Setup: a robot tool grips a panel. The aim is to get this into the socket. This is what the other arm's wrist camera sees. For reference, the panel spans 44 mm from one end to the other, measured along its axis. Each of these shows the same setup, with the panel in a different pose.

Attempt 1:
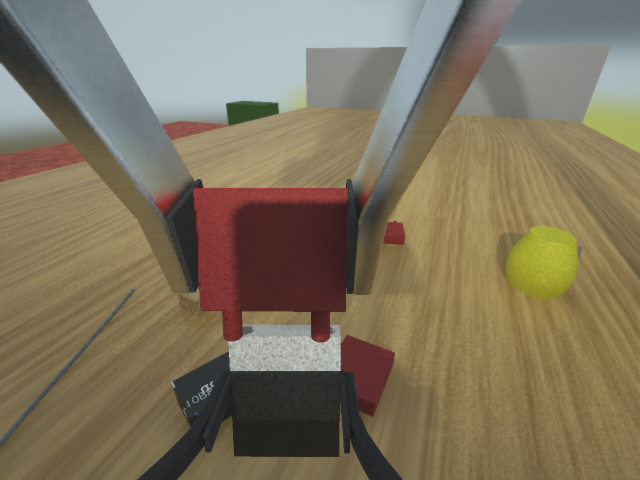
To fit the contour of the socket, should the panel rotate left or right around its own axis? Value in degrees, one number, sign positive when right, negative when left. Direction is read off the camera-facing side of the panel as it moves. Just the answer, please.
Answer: +1.1

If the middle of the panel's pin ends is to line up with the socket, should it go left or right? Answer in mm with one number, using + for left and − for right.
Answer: -3

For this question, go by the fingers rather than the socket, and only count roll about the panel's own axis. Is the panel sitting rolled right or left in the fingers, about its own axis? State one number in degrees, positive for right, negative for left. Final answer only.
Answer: 0.0

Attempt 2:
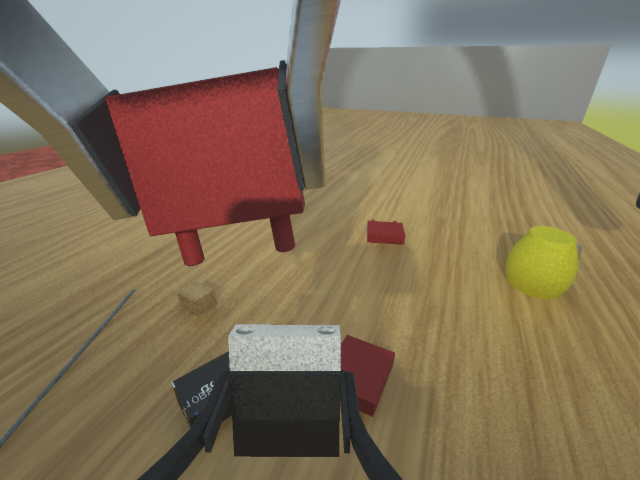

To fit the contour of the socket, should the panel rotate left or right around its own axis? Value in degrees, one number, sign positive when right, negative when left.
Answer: 0.0

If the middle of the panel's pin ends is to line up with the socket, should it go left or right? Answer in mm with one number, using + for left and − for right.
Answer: -13

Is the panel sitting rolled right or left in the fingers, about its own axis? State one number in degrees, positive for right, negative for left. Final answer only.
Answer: 0.0

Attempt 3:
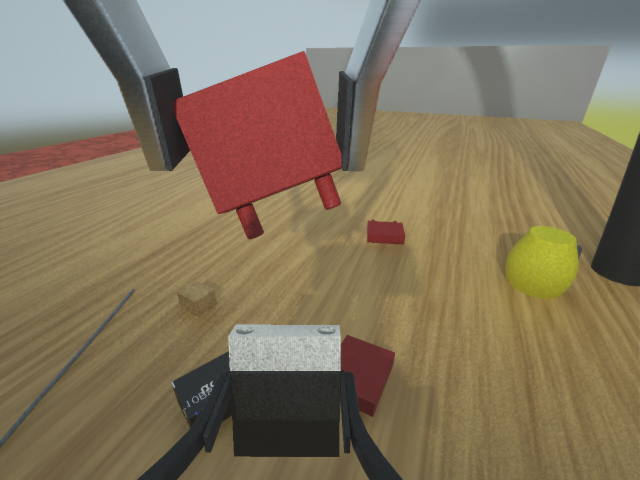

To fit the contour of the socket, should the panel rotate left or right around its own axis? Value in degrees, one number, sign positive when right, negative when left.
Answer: -3.6

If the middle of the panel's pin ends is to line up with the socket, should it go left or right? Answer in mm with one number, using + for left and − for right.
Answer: +3

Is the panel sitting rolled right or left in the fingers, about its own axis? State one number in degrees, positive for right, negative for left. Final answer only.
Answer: -0.2
